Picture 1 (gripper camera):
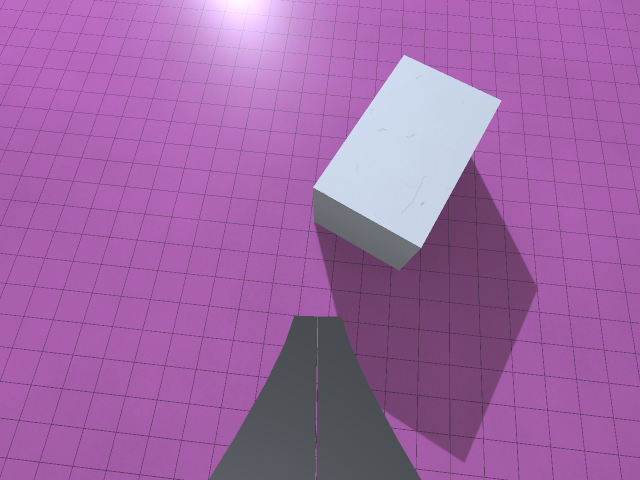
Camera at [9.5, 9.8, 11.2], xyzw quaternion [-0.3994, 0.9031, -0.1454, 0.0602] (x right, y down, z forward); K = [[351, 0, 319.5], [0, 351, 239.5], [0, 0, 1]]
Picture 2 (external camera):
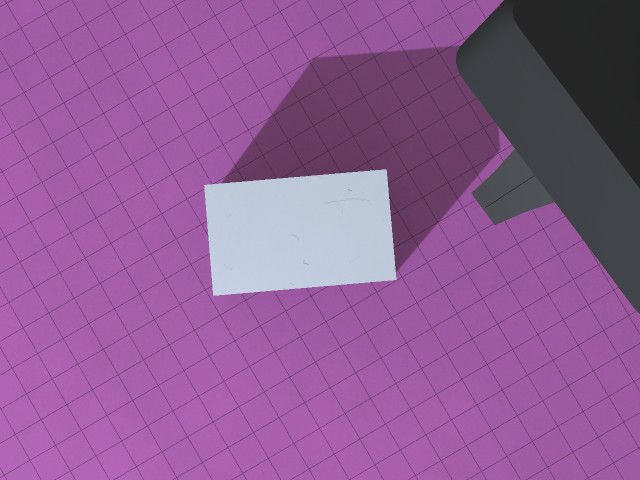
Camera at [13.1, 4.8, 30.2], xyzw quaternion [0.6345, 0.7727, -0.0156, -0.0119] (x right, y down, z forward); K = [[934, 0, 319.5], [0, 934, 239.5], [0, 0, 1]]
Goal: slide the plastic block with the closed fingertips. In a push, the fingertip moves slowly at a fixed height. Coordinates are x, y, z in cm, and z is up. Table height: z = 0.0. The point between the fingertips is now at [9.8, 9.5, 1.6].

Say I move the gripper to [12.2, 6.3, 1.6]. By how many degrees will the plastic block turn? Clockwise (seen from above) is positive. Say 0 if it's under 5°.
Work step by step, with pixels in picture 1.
The push goes from [317, 334] to [341, 201].
In picture 1, it goes mostly up.
The center of mass is at [401, 165]. Projected to the push's height, it's at [403, 160].
The push's line passes left of the center of mass.
Pushing up, left of the center of mass, turns it clockwise.
Answer: 10

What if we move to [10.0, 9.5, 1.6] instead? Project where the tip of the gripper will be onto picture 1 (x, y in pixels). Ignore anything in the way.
[312, 329]

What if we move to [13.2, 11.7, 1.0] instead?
[182, 303]
